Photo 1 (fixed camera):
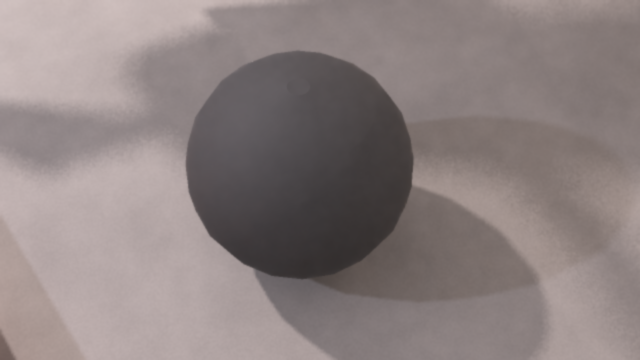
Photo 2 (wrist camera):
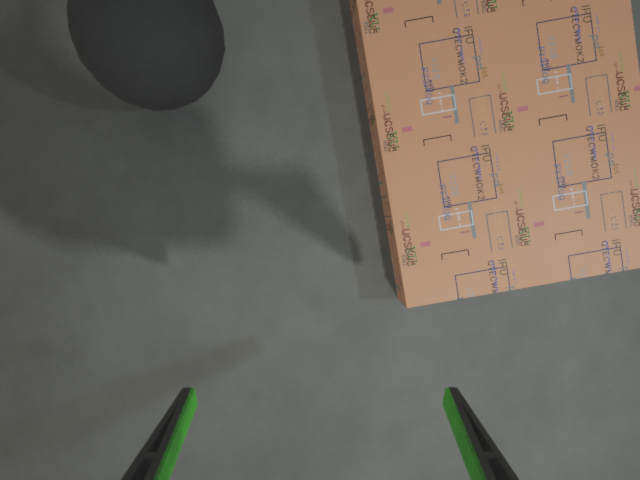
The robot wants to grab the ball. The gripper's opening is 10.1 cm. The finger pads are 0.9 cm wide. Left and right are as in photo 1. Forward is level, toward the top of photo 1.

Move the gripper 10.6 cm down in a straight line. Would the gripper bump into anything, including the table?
Yes
